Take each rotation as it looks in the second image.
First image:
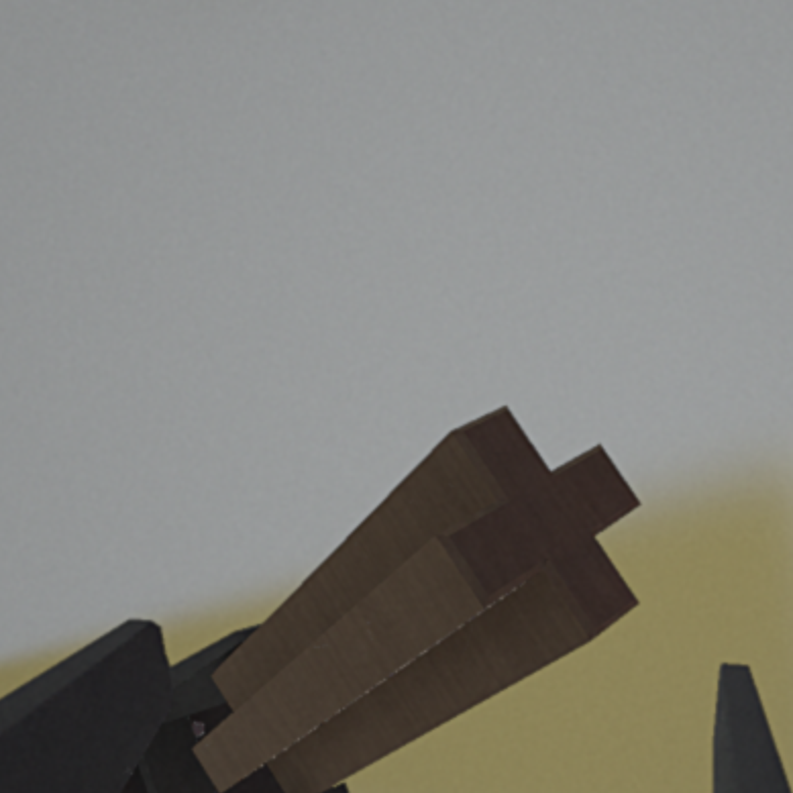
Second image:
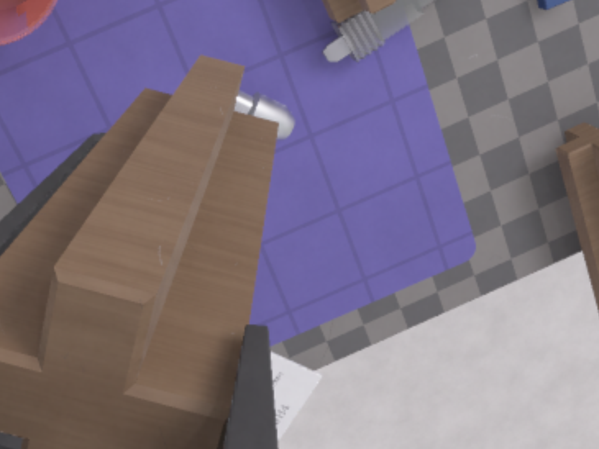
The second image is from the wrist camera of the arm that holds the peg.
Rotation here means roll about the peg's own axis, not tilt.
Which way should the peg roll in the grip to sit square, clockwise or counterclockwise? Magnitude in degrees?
counterclockwise, 12°

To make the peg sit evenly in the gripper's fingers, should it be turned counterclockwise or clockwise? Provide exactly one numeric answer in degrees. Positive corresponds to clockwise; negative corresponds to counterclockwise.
-12
